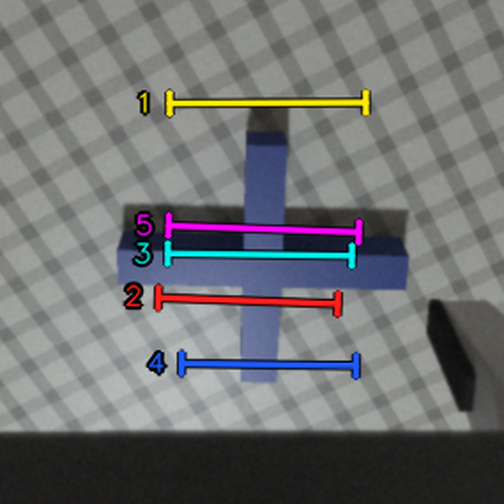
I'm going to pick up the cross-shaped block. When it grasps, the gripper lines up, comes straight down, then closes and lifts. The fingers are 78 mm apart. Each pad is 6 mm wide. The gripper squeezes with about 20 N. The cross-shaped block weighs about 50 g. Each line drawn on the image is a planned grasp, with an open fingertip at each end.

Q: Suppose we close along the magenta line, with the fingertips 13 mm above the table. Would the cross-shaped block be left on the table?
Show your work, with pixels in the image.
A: Open fingertips: [168, 225] and [358, 232]
Way in: clear.
The fingers overlap it by 4 mm from their tips.
Width at the pads: 15 mm
Once gripped, the pads press on it head-on.
Weight: about 50 g
Center of mass: [261, 260], 17 mm horizontally from the middle of where it's gripped
The pads can hold that.
Answer: No
